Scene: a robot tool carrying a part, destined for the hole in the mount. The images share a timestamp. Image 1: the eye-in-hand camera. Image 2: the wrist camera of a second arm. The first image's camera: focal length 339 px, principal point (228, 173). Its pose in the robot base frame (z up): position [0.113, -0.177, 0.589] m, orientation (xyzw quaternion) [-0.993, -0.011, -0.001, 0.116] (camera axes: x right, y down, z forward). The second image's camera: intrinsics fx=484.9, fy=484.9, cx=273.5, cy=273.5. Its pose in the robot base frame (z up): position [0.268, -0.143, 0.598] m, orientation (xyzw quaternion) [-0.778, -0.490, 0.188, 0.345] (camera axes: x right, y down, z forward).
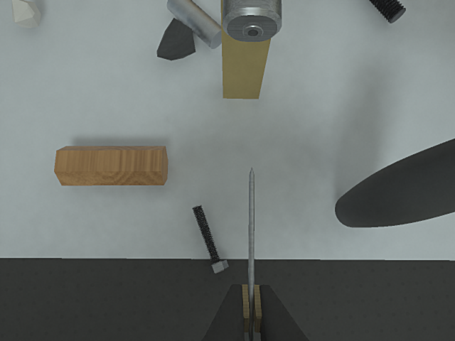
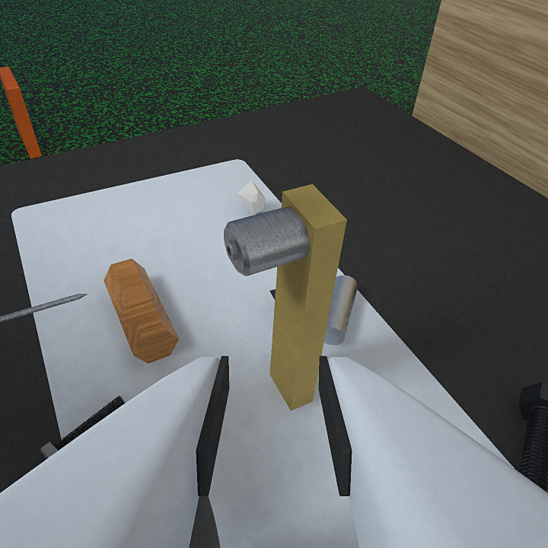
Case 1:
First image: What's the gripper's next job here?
Move the part 1 mm closer to the camera. Then guide it straight in.
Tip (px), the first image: (251, 167)
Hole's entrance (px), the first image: (252, 33)
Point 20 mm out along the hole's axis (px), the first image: (252, 75)
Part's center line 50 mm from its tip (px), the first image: (251, 301)
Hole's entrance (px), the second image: (229, 251)
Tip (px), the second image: (87, 293)
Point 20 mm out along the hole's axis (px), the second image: (184, 264)
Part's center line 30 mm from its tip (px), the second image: (3, 318)
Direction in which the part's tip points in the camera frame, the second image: [0.89, -0.29, 0.35]
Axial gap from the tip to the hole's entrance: 59 mm
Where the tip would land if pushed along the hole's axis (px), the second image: (229, 253)
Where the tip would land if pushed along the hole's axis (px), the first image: (252, 34)
